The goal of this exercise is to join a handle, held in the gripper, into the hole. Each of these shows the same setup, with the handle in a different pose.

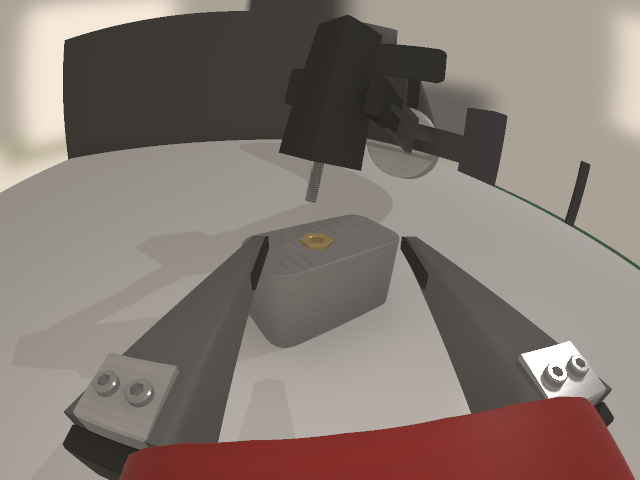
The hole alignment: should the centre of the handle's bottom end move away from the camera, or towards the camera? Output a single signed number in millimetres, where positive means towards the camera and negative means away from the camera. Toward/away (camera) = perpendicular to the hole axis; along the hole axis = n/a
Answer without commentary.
-1.6
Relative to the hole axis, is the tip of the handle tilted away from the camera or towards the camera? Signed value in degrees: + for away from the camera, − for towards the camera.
-8
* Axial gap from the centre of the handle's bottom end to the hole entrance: 20.9 mm

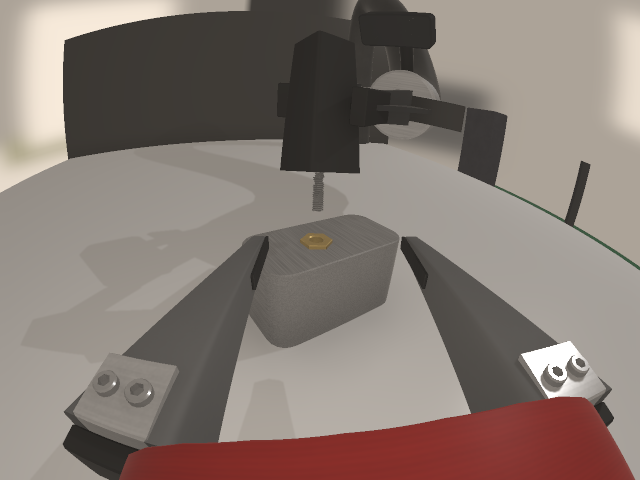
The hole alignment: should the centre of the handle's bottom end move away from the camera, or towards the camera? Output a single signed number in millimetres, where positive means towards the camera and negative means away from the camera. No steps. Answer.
3.2
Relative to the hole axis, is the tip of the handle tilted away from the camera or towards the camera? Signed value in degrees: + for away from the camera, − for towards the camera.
-12
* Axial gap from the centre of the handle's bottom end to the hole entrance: 14.3 mm

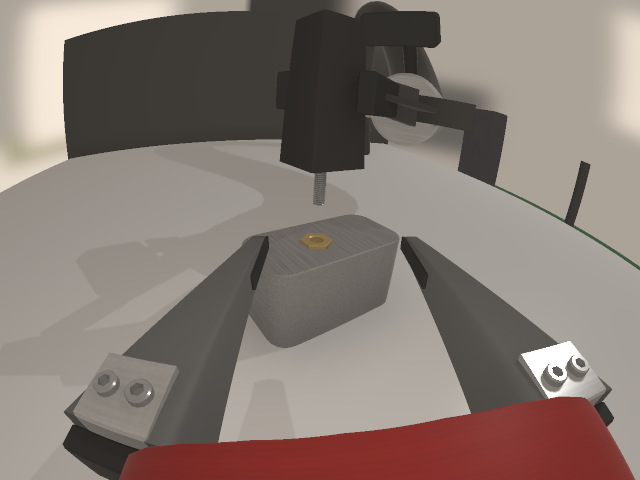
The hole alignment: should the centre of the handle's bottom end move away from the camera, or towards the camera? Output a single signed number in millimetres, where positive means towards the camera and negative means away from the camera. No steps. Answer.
0.0
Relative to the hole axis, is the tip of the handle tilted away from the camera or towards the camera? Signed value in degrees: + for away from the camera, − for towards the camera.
0
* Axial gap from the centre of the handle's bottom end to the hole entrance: 19.2 mm

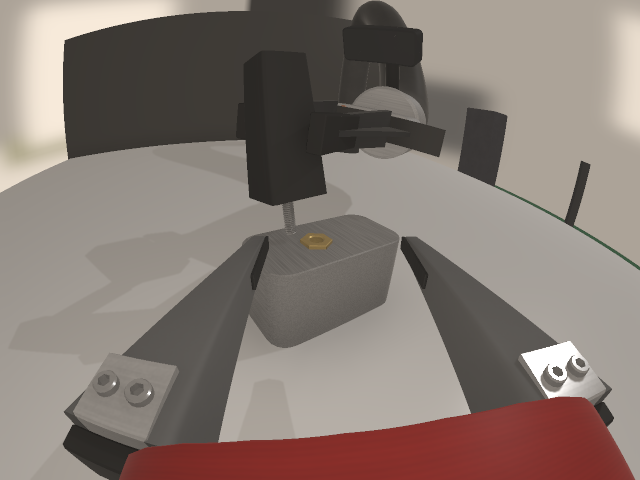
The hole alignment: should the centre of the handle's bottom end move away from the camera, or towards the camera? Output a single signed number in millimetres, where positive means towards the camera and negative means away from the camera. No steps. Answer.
1.4
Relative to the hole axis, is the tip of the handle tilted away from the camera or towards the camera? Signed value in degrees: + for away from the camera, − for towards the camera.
-5
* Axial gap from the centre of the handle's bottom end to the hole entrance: 2.4 mm

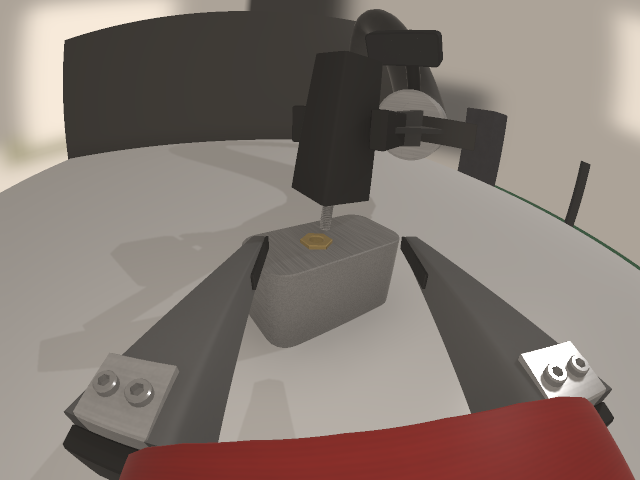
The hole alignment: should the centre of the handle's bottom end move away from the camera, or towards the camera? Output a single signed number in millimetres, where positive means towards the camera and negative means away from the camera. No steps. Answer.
7.7
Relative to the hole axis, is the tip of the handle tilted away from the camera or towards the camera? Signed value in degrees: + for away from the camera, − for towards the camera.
1
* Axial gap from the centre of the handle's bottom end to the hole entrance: 3.1 mm

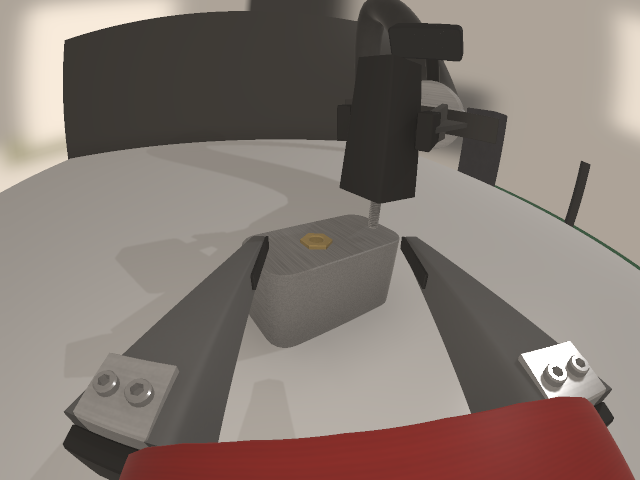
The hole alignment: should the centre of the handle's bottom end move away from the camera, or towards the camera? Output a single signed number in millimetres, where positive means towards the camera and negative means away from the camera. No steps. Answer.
13.7
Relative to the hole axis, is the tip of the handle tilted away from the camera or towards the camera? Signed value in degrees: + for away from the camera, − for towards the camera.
0
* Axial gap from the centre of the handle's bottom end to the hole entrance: 4.7 mm
